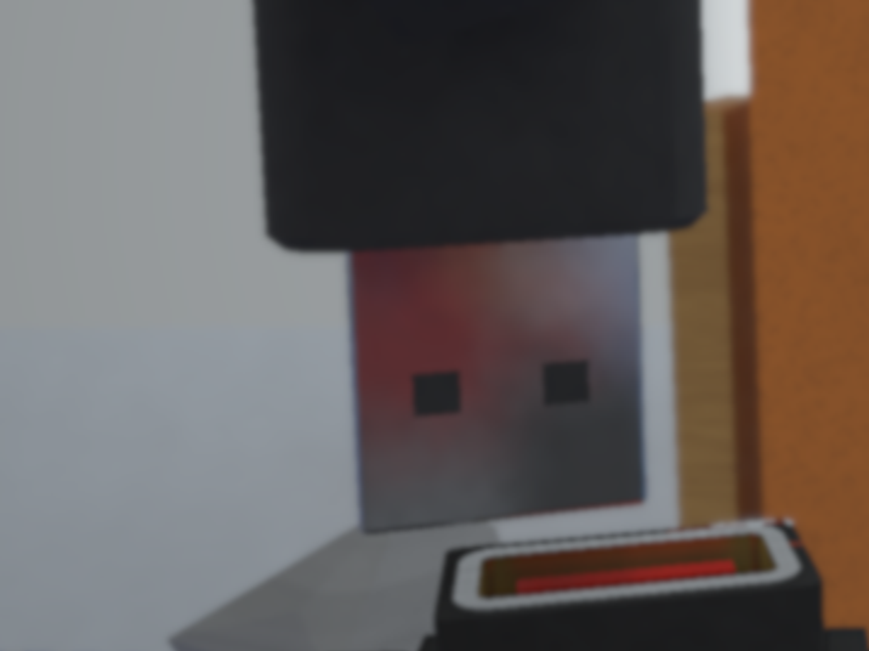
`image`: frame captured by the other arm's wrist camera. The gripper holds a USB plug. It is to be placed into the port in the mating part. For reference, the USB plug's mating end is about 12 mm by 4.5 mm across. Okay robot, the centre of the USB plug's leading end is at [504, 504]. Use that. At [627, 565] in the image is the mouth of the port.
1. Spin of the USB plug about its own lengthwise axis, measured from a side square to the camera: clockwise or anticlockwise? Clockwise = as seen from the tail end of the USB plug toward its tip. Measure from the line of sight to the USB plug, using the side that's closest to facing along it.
Anticlockwise

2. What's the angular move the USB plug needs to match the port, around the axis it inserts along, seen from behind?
5 degrees clockwise

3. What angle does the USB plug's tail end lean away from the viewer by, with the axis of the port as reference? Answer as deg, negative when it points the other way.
-1

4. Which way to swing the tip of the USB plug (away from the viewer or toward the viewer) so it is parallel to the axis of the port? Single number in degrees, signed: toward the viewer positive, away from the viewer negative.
1

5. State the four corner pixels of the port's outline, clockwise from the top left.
[481, 557], [761, 532], [780, 573], [475, 602]

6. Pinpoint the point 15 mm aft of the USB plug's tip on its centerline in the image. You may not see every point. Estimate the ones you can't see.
[489, 159]

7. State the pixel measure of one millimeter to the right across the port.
23.0

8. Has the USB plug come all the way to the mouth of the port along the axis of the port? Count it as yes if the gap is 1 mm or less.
No

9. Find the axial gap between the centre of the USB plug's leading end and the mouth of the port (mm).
3.0

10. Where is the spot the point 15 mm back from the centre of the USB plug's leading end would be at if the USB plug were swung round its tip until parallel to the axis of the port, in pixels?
[487, 159]

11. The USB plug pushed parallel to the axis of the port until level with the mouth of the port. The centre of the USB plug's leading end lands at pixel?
[507, 571]

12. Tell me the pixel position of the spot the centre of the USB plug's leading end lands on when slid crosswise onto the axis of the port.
[624, 498]

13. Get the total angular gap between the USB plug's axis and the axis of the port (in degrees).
1
